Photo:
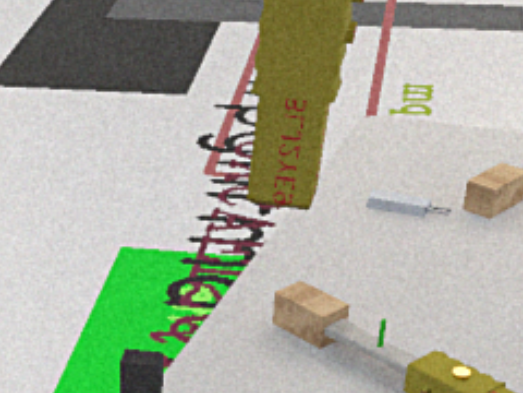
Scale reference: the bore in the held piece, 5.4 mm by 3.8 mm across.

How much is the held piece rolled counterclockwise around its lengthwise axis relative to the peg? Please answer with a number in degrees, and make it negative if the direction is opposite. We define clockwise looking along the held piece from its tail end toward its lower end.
-2.0
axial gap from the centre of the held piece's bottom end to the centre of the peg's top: 5.2 mm
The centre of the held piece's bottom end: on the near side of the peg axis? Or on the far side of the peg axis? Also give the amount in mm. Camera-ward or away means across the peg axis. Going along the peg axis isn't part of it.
36.4 mm to the far side
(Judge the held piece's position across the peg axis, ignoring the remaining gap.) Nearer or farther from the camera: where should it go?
nearer
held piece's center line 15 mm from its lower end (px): (295, 94)
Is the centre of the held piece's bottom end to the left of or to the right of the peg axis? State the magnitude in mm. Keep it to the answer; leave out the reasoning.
18.0 mm right
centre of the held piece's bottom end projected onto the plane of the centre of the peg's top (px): (279, 229)
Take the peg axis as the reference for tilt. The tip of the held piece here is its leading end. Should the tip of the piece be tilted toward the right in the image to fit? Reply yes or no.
yes
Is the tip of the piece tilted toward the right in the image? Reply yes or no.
no
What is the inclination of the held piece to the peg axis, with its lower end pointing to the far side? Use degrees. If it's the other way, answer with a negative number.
0.4
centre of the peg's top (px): (141, 357)
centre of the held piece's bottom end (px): (281, 196)
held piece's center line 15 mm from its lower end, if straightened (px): (289, 94)
